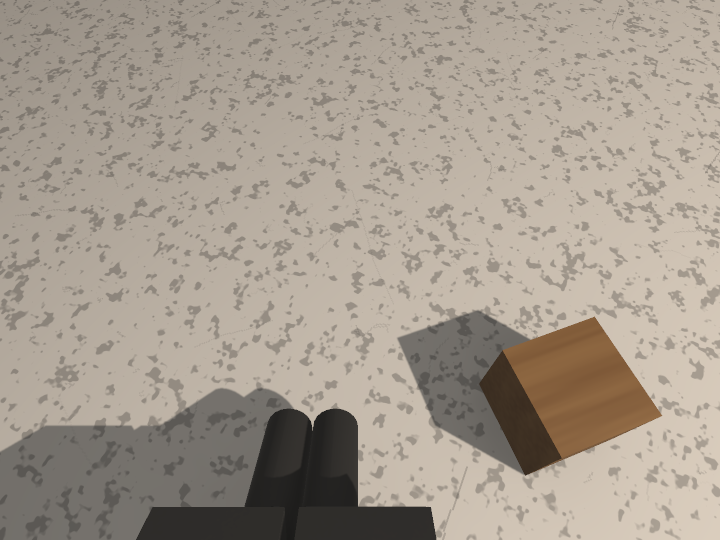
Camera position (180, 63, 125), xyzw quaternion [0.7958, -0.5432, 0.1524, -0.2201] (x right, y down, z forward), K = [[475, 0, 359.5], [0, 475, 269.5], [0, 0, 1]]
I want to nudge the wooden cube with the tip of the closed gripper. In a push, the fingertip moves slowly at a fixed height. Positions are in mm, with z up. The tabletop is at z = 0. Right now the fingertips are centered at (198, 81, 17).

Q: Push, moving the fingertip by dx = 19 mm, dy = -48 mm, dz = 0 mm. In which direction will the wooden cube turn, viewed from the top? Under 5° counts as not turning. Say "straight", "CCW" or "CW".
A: CCW

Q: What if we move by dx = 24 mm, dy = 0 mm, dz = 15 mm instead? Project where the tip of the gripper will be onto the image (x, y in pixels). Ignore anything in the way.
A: (353, 311)

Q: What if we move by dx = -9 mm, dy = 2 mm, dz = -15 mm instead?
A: (294, 480)

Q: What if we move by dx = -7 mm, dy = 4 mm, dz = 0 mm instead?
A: (282, 458)

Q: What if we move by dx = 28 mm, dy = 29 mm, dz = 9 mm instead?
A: (250, 269)

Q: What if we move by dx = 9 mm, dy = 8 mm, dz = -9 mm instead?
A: (302, 392)
